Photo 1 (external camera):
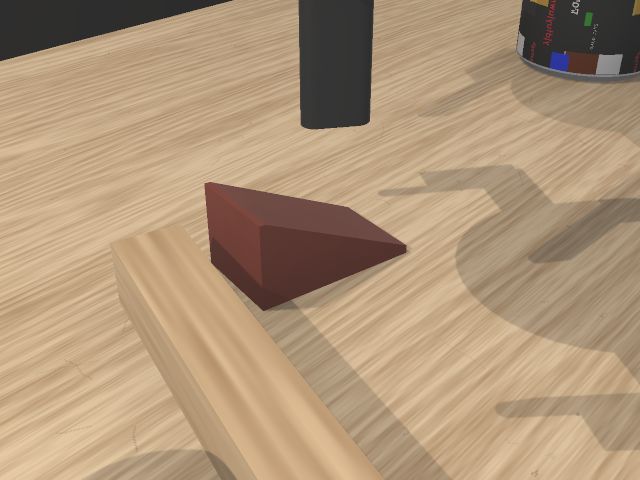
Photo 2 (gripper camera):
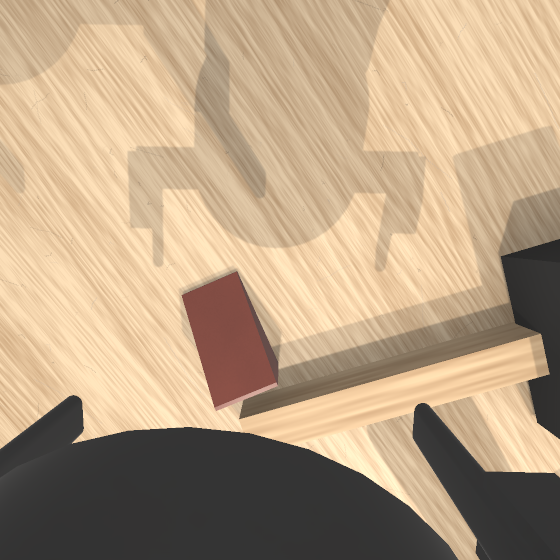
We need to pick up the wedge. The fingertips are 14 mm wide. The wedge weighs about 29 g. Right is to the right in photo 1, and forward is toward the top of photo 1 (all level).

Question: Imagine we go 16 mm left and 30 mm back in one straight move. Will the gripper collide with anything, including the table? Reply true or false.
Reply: false
